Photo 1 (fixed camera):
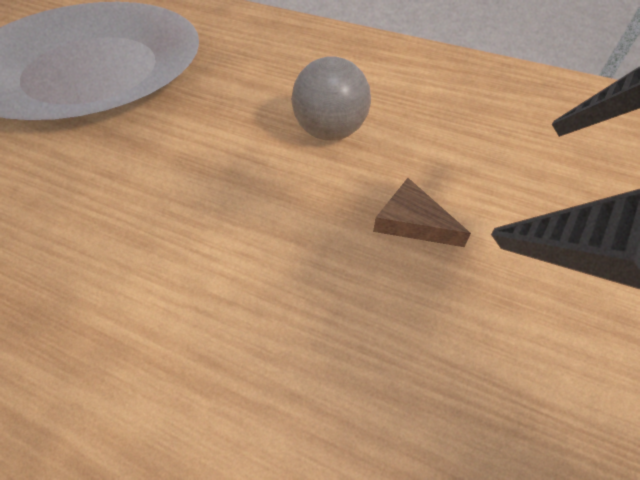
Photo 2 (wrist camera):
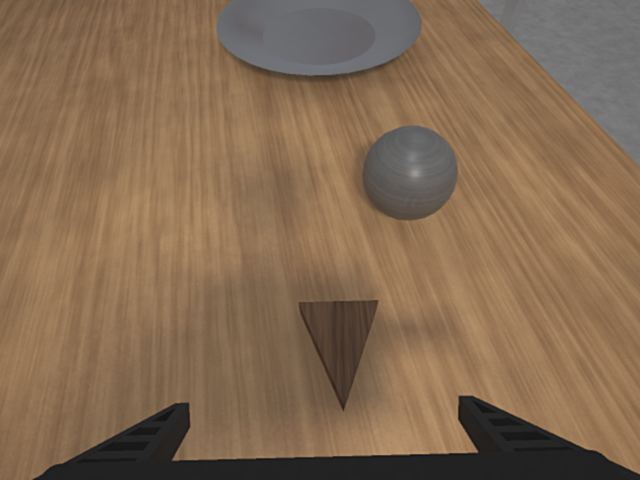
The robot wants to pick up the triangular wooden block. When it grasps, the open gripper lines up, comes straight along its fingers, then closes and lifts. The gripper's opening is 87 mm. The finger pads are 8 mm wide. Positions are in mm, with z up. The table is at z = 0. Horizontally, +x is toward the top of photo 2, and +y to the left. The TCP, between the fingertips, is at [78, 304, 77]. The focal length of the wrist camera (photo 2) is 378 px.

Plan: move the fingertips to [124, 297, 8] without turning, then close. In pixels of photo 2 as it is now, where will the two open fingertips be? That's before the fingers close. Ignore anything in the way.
[256, 347] and [416, 343]

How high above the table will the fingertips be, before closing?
8 mm

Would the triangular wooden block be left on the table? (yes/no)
no

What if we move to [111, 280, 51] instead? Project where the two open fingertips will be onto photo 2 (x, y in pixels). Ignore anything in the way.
[277, 342] and [479, 337]

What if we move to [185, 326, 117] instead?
[157, 108] and [374, 102]
